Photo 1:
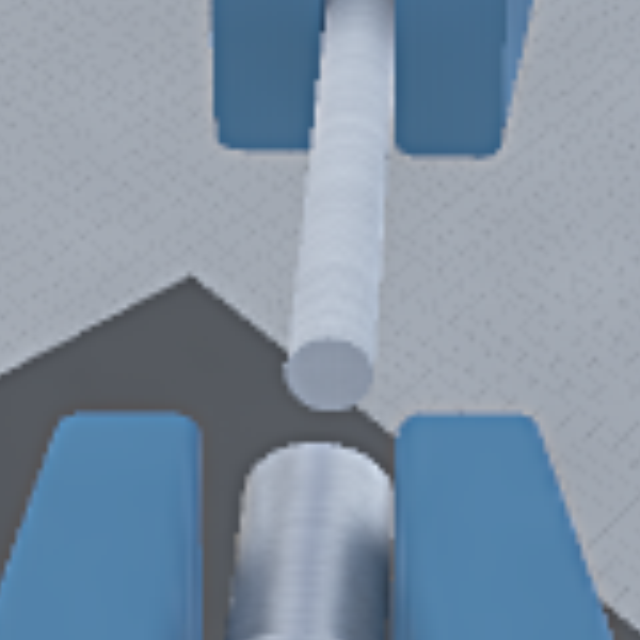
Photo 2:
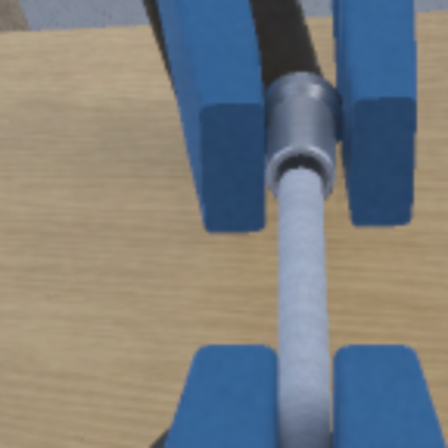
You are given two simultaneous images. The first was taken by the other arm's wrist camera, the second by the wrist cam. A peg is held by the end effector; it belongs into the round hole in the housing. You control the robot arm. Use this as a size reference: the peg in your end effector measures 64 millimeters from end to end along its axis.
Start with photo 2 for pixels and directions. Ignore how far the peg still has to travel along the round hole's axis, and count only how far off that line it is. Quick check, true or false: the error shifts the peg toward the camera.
True

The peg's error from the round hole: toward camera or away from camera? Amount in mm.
Toward camera, 3.0 mm.

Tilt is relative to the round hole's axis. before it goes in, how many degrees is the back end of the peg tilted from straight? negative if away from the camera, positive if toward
-6.3°
